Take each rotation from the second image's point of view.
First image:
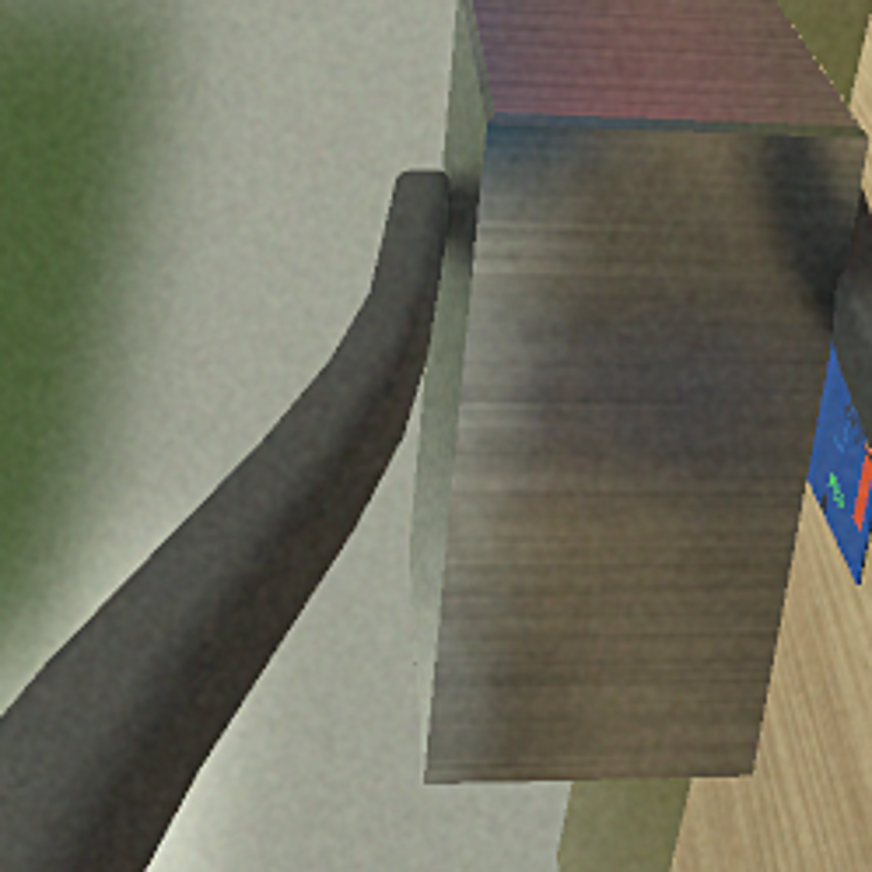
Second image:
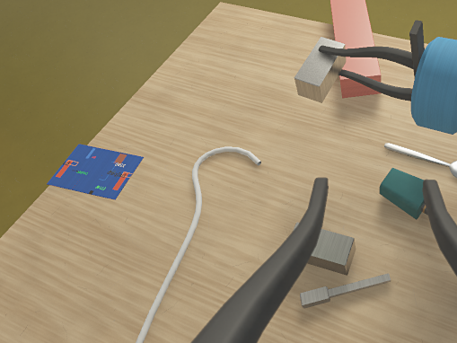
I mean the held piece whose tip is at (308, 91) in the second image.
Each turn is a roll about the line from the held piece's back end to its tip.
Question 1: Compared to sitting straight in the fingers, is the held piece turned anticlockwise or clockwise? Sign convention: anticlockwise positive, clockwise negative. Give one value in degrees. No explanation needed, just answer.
-8.3
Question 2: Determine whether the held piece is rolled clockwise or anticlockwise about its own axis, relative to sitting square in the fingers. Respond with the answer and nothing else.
Clockwise
